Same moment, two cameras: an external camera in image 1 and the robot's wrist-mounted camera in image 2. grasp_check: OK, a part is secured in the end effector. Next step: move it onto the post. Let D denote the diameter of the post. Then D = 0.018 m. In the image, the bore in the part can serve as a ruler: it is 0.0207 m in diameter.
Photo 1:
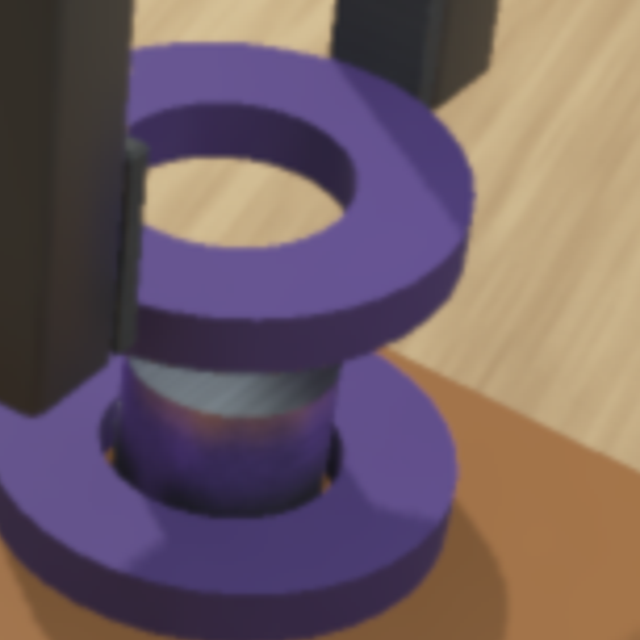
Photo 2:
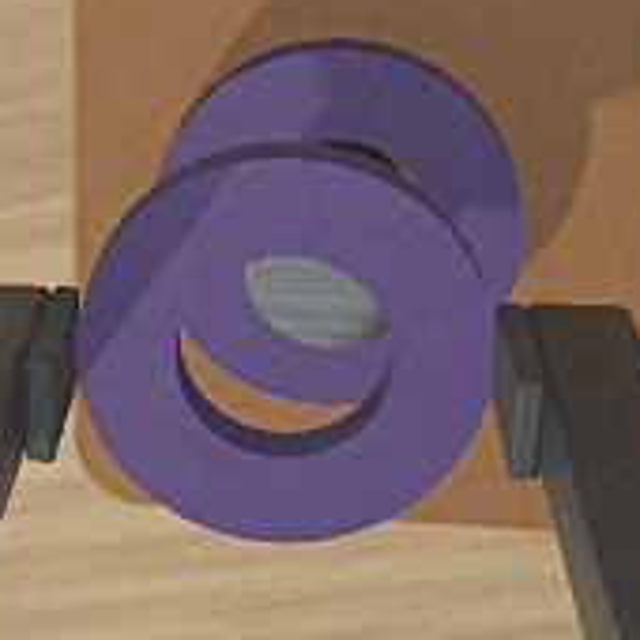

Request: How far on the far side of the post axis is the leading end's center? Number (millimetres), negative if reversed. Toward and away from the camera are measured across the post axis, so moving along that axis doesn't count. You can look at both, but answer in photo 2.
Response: 5.0

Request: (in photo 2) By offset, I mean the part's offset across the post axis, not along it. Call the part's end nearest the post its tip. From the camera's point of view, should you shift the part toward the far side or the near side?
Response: The near side
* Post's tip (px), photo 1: (233, 350)
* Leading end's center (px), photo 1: (225, 229)
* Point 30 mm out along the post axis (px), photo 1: (275, 36)
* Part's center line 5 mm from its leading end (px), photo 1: (229, 179)
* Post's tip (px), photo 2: (332, 265)
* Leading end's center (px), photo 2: (285, 336)
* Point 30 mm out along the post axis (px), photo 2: (325, 386)
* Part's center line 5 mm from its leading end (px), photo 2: (285, 357)
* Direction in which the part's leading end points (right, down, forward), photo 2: [0.04, -0.39, 0.92]
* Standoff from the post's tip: 7.7 mm
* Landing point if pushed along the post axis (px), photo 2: (289, 308)
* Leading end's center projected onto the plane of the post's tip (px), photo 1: (215, 305)

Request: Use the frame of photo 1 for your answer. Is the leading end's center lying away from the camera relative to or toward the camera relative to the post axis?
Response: Away

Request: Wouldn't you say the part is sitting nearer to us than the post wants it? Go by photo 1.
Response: No
